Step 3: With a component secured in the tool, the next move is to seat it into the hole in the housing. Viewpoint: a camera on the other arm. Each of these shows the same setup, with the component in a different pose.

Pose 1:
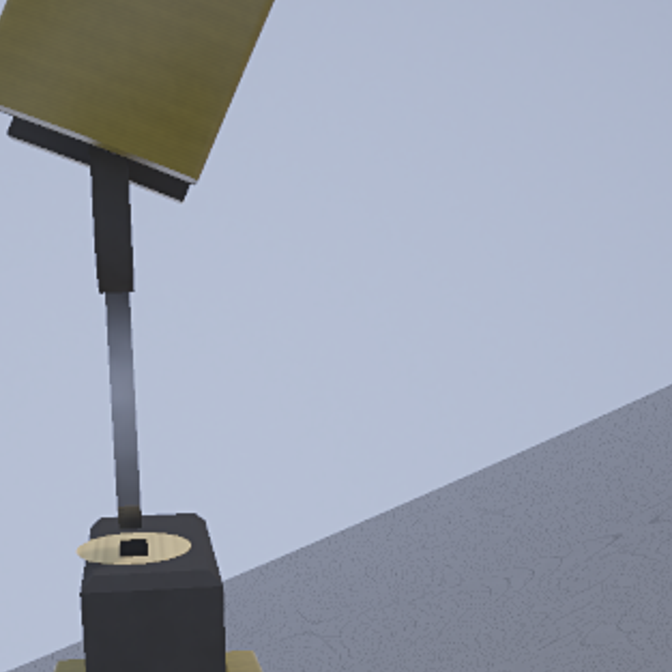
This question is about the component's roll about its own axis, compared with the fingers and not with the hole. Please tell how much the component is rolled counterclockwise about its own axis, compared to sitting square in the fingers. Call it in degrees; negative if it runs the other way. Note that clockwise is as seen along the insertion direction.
0
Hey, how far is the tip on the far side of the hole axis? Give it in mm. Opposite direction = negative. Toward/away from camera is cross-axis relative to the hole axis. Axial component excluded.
0.1
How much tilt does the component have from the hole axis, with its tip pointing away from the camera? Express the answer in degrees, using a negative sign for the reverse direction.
0
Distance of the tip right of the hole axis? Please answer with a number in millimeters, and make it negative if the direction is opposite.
-0.2

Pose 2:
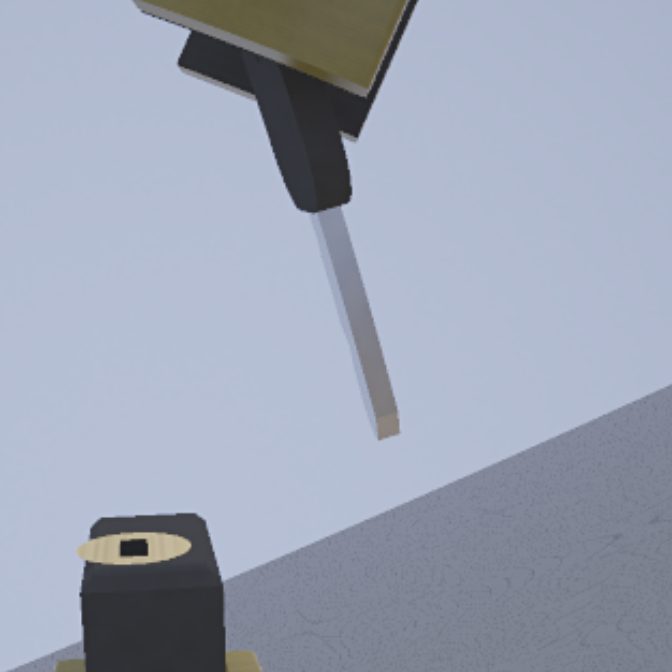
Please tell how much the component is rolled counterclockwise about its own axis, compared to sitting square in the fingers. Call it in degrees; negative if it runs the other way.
8
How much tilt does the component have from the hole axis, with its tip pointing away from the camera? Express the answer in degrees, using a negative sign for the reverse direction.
7
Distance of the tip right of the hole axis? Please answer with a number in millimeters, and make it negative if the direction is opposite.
27.1

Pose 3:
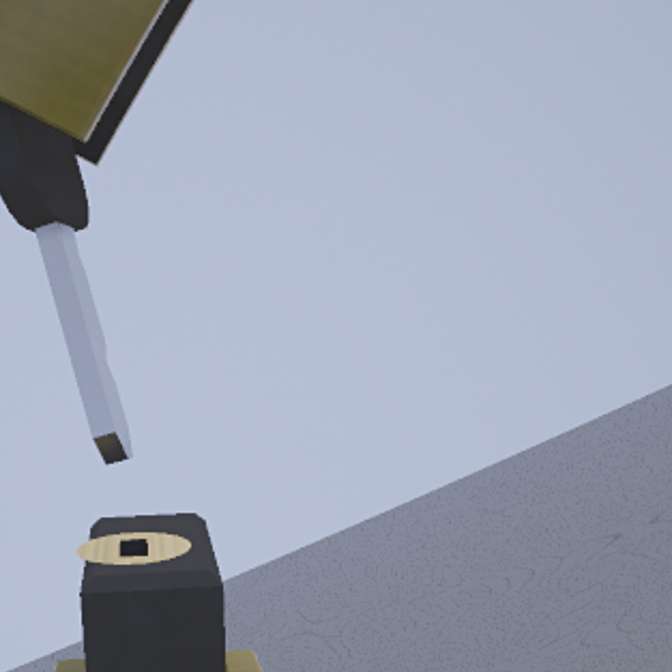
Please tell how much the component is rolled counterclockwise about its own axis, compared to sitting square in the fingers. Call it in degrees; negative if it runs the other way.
-11
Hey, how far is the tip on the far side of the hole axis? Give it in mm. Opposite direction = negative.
-2.9
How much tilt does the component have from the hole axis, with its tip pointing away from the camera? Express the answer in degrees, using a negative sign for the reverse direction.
-8
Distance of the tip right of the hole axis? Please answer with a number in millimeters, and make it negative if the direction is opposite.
-0.9

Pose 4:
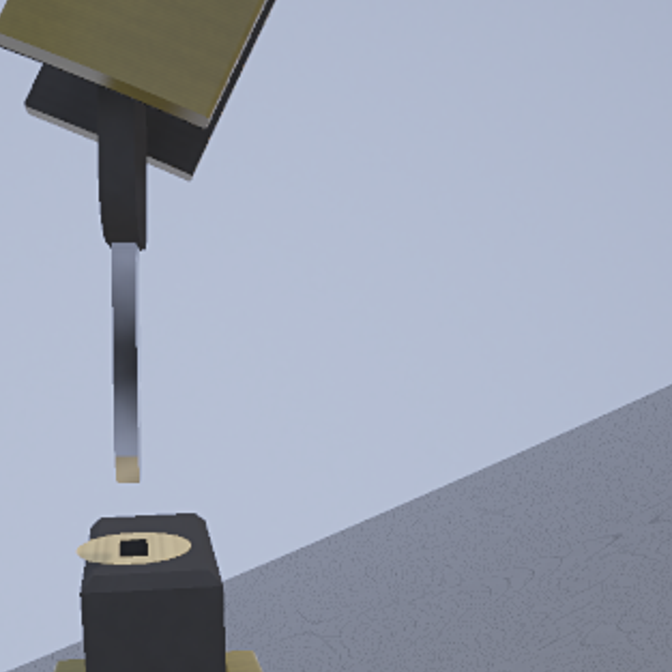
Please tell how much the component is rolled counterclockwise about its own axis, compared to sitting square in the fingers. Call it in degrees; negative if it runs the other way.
-4
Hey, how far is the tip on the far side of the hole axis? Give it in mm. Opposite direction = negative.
0.0
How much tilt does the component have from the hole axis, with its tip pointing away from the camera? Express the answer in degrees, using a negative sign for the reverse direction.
-5
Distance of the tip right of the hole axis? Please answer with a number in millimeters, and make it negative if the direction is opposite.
-0.1

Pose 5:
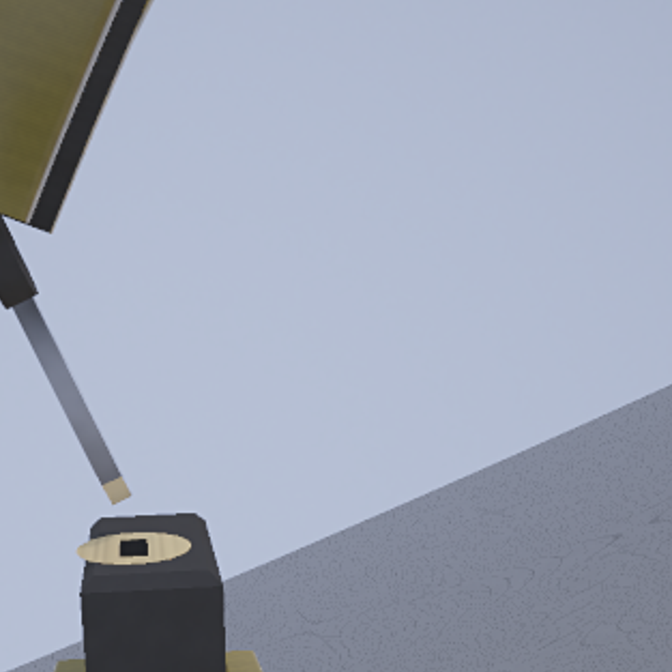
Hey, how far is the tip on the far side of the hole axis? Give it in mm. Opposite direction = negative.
7.5
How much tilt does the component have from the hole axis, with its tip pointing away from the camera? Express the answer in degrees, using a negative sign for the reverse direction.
1
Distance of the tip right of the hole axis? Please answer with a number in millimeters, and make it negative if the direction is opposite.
-0.9

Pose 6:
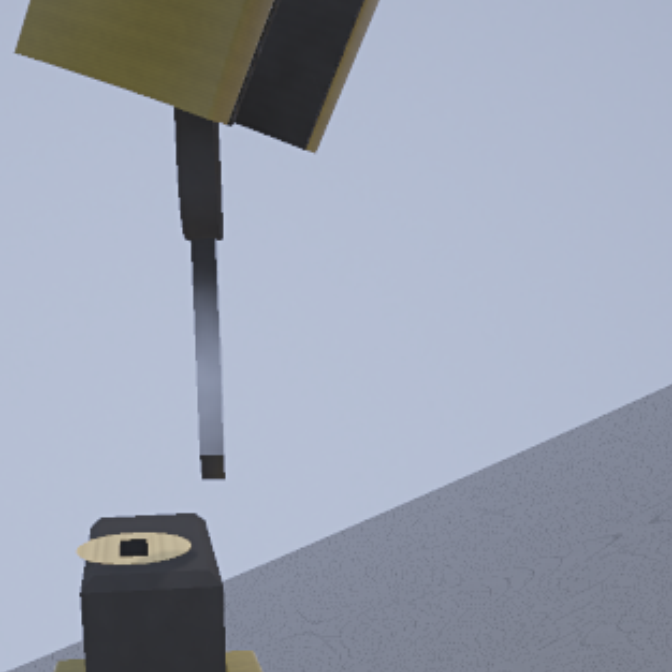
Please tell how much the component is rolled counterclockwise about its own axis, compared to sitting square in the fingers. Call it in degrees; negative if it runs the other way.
21
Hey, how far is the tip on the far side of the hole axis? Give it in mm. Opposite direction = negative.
-0.2
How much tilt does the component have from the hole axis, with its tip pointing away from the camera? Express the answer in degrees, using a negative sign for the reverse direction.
0
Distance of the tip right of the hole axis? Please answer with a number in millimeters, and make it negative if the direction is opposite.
8.8

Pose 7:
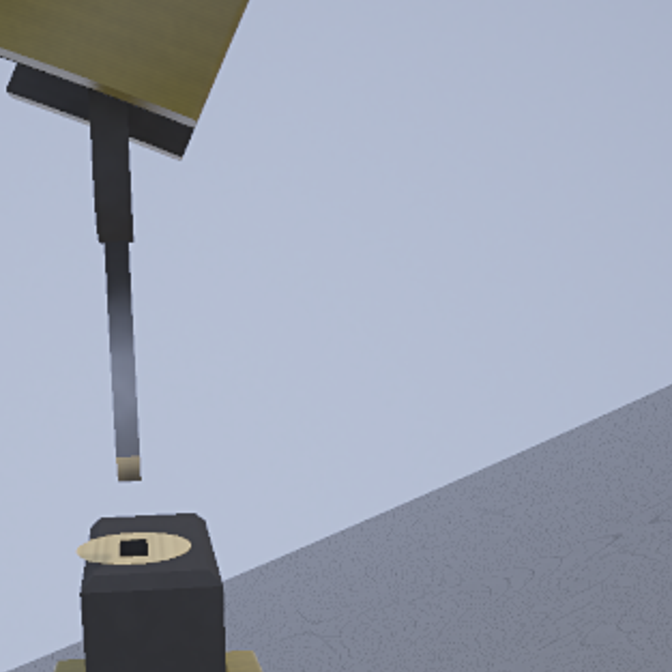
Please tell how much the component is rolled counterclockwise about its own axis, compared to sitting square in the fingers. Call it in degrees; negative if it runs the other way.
0
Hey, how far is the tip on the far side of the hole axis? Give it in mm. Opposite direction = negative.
0.0
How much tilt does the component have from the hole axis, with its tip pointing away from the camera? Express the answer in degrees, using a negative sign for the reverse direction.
0
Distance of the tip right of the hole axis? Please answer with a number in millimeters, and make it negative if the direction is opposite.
0.0

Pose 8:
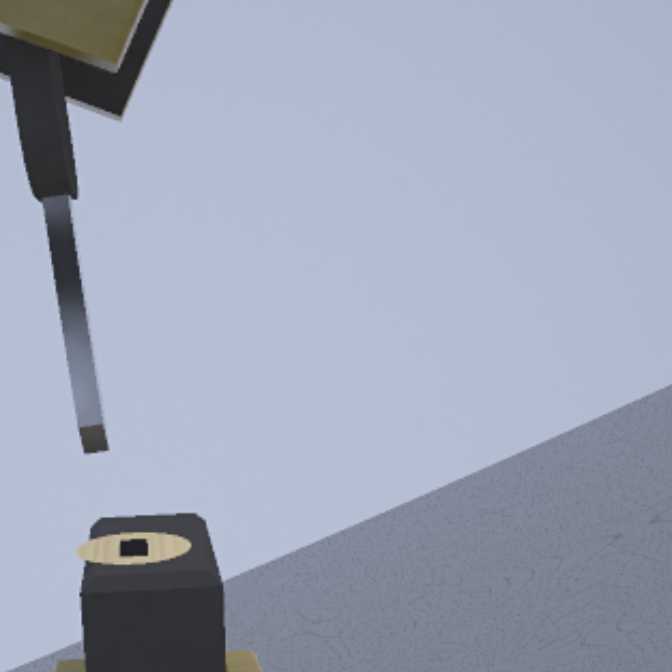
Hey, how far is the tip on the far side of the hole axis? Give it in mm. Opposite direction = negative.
-6.6
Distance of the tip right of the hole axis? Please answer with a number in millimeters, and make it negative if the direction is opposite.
-3.1
